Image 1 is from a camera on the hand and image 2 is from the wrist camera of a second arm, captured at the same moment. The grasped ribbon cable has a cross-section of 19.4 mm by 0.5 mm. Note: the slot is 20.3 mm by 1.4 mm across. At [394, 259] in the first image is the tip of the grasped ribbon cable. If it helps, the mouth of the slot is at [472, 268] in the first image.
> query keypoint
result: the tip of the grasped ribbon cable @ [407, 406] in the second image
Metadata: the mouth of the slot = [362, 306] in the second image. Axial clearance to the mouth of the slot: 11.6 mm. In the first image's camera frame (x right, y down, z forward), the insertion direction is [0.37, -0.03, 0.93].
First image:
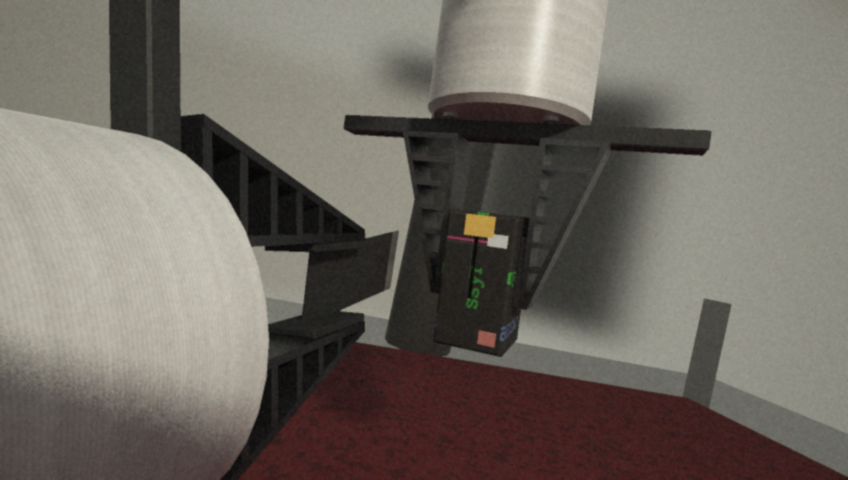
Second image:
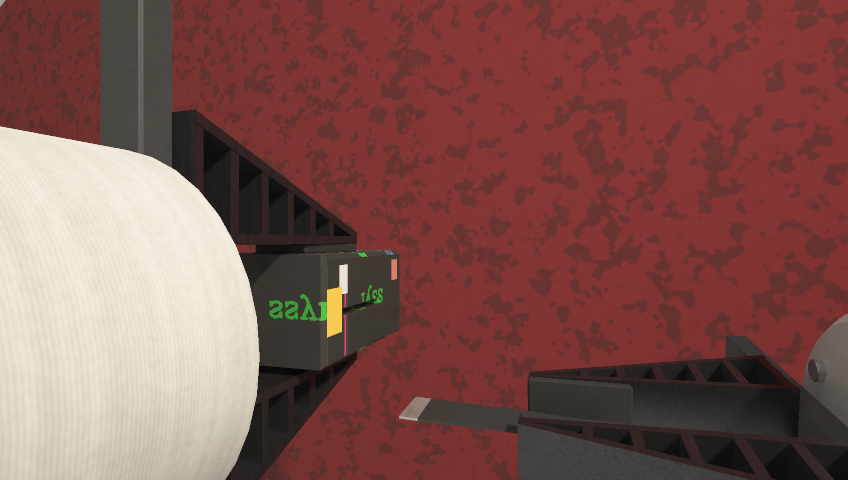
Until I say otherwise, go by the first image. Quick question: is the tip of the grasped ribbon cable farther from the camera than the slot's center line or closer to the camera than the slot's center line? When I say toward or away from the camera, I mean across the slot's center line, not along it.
Farther
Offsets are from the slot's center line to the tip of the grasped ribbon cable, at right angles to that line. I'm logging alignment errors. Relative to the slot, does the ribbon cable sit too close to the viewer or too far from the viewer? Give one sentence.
It sits too far from the viewer.
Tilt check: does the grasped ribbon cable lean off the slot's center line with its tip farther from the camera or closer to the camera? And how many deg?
Closer, 5.8°
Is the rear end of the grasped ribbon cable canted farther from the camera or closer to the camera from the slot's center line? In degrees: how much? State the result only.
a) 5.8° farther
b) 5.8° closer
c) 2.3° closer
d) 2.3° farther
a
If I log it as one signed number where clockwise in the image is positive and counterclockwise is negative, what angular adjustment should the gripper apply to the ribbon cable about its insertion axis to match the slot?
-6.2°
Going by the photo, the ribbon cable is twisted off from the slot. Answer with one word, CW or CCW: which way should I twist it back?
CCW
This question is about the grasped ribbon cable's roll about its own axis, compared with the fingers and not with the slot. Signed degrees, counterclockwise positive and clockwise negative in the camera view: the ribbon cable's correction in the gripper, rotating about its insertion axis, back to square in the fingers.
13.1°
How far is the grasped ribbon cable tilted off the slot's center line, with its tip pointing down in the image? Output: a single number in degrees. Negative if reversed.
-5.2
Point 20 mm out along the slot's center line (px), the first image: [452, 274]
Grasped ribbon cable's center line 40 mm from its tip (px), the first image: [313, 287]
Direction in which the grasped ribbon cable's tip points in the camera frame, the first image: [0.44, -0.14, 0.89]
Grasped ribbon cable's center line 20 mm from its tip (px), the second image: [495, 417]
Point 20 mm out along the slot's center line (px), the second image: [443, 309]
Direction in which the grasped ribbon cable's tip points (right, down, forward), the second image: [-0.98, -0.06, 0.17]
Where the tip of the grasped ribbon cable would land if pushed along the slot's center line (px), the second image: [361, 401]
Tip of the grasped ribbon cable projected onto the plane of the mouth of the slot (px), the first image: [408, 257]
